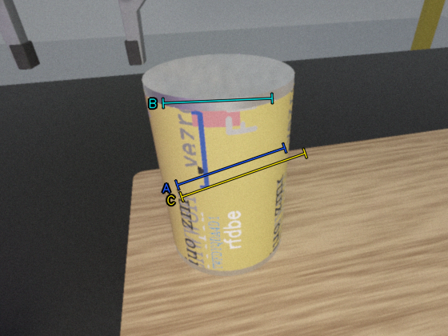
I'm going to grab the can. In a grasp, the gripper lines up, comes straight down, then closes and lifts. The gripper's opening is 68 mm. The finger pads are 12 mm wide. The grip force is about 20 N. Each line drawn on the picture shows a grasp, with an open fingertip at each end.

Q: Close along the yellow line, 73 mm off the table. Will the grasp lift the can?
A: No
